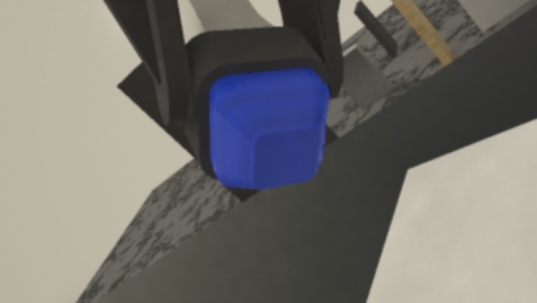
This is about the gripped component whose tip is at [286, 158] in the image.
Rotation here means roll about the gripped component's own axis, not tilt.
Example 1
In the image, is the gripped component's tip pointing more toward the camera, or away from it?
Toward
